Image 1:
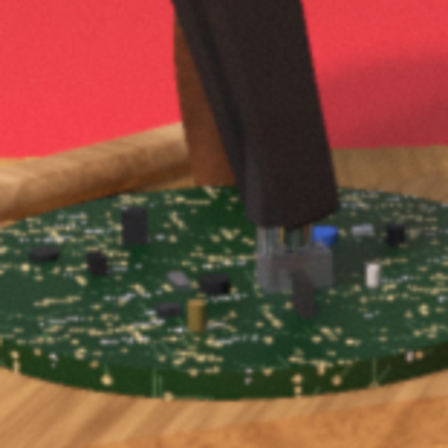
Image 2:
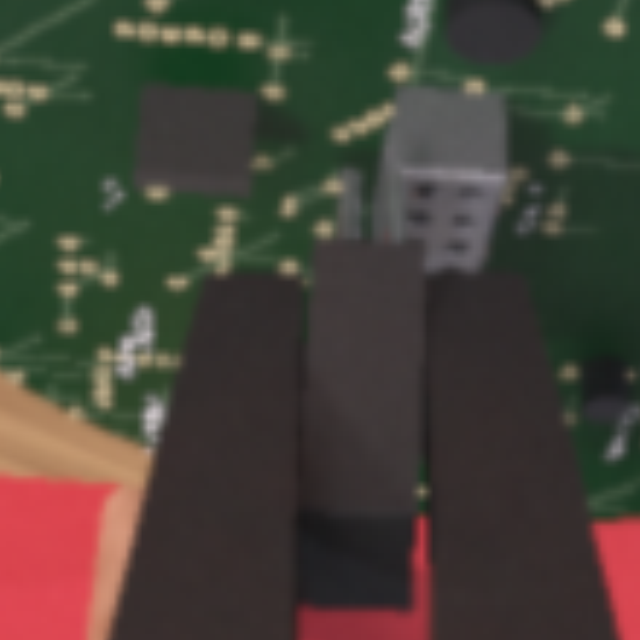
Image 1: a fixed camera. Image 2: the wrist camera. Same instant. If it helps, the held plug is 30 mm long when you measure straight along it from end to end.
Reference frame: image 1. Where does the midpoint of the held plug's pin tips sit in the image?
[285, 251]

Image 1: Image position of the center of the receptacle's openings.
[294, 248]

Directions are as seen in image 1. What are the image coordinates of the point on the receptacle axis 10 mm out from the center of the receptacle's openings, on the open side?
[293, 205]

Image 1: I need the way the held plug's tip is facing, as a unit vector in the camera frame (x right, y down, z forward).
[-0.03, 0.95, 0.32]

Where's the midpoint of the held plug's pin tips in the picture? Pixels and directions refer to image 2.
[373, 217]

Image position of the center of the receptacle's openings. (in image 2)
[438, 234]

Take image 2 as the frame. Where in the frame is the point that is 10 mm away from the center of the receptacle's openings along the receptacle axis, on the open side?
[441, 342]

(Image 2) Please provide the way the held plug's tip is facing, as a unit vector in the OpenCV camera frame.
[0.04, -0.72, 0.69]

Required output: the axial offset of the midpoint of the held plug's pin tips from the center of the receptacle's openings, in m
0.002 m

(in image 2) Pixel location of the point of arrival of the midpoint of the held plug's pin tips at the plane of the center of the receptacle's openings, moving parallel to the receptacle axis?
[373, 201]

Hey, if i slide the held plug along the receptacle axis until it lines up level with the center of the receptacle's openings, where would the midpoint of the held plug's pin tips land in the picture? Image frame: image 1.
[285, 257]

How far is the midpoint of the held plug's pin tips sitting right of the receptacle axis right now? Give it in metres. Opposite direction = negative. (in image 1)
-0.002

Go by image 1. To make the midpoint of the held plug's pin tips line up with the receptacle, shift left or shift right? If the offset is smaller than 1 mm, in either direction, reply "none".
Right

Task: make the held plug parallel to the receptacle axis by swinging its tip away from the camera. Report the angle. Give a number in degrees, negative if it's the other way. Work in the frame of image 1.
-2

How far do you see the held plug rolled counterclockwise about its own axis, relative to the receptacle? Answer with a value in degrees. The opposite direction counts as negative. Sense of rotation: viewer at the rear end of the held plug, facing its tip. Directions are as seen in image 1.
+7

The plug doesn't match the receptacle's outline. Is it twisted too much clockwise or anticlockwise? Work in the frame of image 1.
anticlockwise

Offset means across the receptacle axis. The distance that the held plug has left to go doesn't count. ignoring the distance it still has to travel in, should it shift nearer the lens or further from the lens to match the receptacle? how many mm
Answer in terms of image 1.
further from the lens, 6 mm

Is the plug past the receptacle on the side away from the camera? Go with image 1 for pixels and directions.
No

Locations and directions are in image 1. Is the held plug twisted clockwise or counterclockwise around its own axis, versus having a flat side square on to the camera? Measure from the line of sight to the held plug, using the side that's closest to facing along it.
Counterclockwise

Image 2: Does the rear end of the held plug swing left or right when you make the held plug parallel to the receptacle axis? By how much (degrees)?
Right, 2°

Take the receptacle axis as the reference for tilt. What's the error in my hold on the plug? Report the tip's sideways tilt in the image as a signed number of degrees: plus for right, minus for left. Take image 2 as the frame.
2°
